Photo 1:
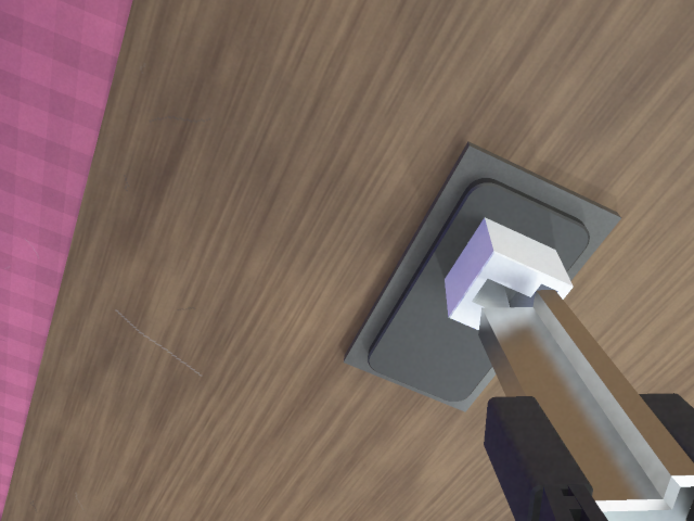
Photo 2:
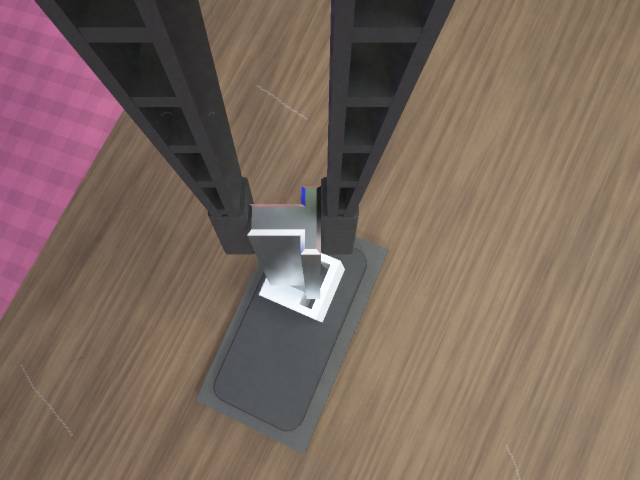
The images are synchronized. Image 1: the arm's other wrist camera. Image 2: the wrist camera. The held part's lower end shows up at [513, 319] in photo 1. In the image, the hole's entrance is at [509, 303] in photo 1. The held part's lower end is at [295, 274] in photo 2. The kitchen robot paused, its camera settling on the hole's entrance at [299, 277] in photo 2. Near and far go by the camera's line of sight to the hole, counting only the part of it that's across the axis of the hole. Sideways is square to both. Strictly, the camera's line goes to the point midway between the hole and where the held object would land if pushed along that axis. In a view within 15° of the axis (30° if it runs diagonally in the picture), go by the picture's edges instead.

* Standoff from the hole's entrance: 8.0 mm
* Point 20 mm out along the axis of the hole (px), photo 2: [290, 270]
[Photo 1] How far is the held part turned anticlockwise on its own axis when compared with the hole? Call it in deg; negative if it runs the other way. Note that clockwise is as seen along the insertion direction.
24
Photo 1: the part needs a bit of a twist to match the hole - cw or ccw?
cw
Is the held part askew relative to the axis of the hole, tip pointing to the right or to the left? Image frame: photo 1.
Left
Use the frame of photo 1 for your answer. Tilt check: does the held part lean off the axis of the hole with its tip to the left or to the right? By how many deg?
Left, 9°
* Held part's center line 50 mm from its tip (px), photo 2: [288, 237]
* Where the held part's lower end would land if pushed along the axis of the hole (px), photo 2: [299, 277]
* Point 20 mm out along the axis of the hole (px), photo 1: [520, 345]
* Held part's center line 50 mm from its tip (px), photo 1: [590, 448]
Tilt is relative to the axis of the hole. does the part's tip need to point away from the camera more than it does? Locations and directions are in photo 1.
no
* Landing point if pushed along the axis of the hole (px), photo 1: [509, 303]
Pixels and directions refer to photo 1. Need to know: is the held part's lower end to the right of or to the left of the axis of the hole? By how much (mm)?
0.0 mm
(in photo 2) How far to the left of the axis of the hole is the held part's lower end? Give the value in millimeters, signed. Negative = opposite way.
0.0
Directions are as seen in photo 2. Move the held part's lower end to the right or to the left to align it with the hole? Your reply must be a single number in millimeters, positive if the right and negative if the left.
0.0
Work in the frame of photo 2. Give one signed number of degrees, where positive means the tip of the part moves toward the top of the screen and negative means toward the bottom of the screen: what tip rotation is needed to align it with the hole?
5
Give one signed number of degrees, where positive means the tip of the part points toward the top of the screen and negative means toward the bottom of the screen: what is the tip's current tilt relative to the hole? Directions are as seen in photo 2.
-5
